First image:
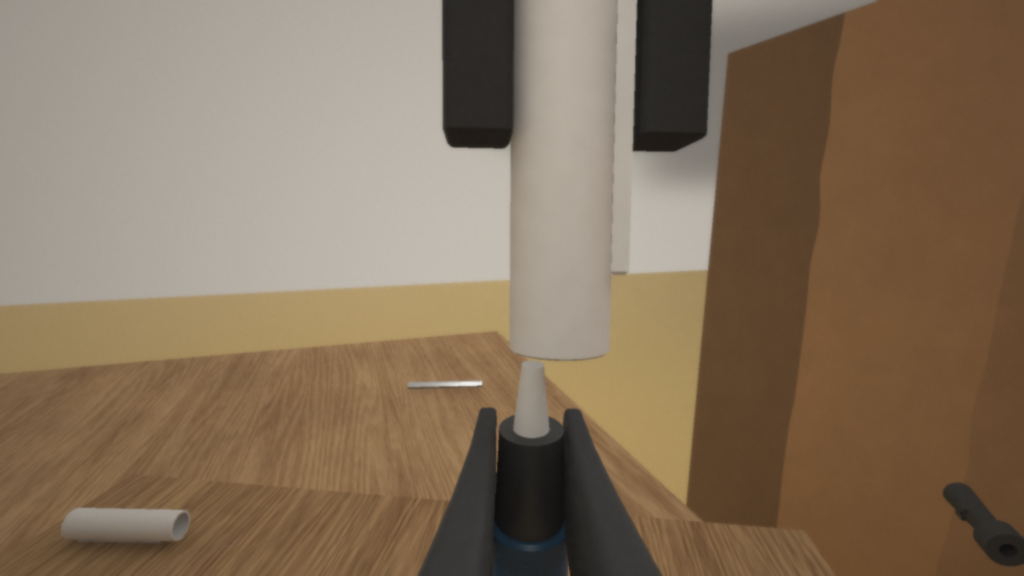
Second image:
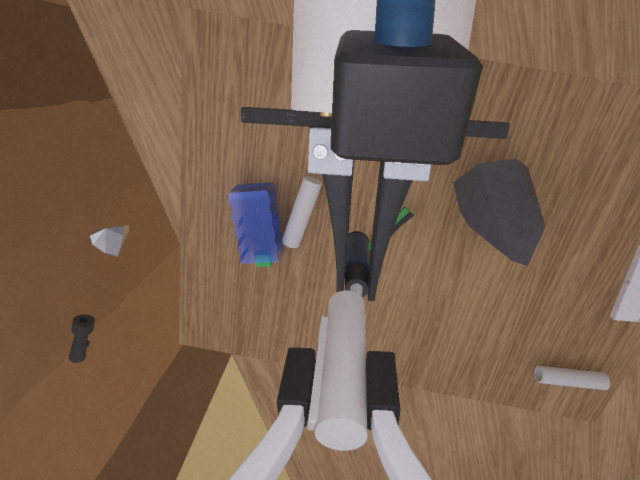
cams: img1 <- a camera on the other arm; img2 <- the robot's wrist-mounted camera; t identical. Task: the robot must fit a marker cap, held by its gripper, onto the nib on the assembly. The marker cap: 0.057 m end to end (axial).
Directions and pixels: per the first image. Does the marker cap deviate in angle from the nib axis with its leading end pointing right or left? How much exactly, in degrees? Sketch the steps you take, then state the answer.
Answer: Leading end at [558, 349]
30 mm back along its center line: [562, 143]
If it were straight, that would be at [566, 139]
The difference has a component of 3.7 px left
At about 7.2 px/mm, that's 3.7 / 7.2 = 0.5 mm
Its tail end leans asin(0.5 / 30) = 1° that way, so its leading end points right
Answer: Right, 1 degree
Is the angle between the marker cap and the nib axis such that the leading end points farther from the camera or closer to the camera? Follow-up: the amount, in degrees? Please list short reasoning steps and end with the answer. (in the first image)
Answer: If it were straight, the marker cap would be seen about 70° from end-on
It's seen about 78° from end-on
Its tail end leans 78 - 70 = 8° farther from the camera, so its leading end points closer to the camera
Answer: Closer, 8 degrees
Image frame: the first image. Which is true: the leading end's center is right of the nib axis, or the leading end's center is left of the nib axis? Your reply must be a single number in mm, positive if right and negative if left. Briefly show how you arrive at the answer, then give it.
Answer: Leading end at [558, 349], nib at [532, 364]
Gap along the axis ≈ 2.3 mm
Pushed straight on, it lands at [558, 364]
Its miss has a component of 25.5 px right
Scale that way ≈ 6.68 px/mm
Offset = 25.5 / 6.68 = 3.8 mm
Answer: 3.8
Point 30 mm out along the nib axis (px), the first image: [537, 157]
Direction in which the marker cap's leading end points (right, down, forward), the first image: [-0.01, 1.00, 0.09]
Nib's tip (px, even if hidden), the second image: [356, 301]
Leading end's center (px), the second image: [346, 304]
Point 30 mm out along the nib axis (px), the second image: [356, 348]
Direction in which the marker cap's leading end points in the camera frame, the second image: [0.09, -0.50, 0.86]
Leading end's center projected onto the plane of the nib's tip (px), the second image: [347, 301]
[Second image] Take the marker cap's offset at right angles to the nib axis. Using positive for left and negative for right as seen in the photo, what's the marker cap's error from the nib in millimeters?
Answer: +3.9 mm
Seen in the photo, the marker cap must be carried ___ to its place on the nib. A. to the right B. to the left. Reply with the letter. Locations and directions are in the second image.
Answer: A
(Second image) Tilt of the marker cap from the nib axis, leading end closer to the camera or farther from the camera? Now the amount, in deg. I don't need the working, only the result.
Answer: Closer, 8 degrees
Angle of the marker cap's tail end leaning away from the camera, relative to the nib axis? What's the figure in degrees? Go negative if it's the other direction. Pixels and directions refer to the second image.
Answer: 8
